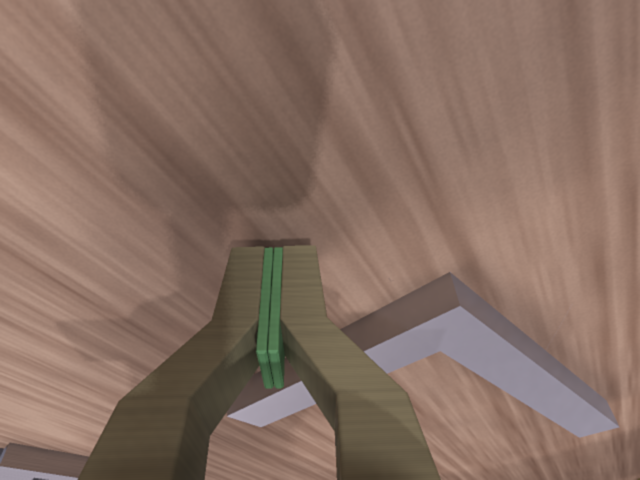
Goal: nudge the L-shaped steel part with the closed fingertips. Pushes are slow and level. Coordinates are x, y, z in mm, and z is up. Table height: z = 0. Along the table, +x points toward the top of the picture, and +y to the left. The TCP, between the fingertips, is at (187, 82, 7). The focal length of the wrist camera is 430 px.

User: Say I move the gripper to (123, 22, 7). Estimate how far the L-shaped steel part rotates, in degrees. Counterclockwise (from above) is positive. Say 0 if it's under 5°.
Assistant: 0

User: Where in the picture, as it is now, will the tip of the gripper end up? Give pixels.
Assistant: (448, 375)

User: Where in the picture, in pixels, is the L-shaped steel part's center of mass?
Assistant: (449, 372)

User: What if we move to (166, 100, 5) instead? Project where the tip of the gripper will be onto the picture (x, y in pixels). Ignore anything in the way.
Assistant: (218, 311)

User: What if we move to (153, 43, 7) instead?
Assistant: (405, 333)

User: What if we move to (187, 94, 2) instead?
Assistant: (232, 256)
